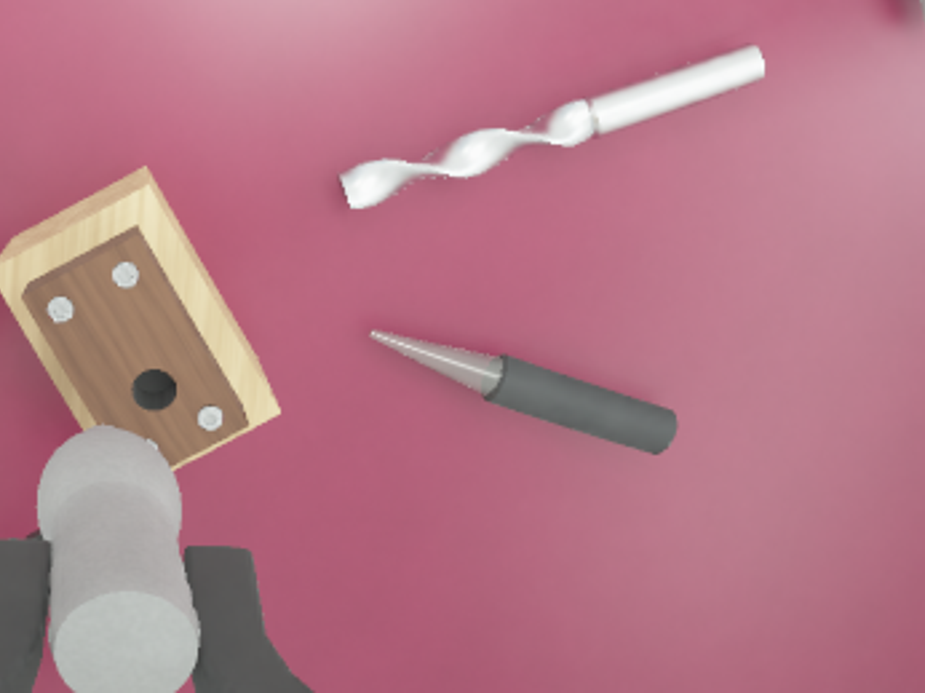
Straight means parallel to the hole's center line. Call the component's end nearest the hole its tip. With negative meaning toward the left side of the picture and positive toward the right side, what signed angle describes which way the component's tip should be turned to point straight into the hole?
+3°

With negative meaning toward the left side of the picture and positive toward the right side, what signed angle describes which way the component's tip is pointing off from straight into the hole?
-3°

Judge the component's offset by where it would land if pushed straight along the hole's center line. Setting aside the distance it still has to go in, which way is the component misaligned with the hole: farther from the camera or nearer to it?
Nearer

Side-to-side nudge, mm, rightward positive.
9 mm
